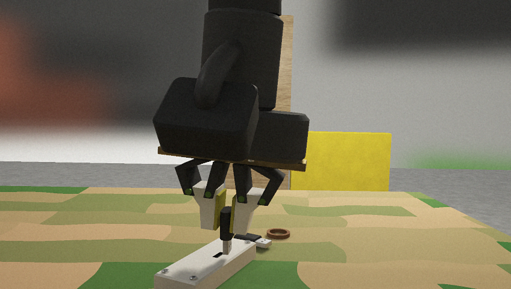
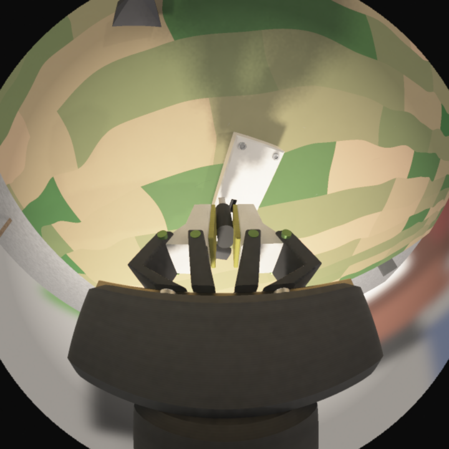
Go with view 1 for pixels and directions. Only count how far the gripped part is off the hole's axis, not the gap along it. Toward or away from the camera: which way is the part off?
Toward the camera

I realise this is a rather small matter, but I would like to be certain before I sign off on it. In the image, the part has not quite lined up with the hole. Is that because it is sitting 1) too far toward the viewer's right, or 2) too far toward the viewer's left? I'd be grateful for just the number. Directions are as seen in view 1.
1

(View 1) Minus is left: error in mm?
7 mm

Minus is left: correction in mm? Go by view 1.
-7 mm

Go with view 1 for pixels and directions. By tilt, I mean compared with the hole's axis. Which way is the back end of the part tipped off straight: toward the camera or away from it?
The back end is tipped toward the camera.

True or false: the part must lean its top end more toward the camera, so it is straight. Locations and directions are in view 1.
False

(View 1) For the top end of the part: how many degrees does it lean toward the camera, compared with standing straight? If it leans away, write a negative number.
+3°

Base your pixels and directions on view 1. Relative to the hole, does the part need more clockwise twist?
Yes.
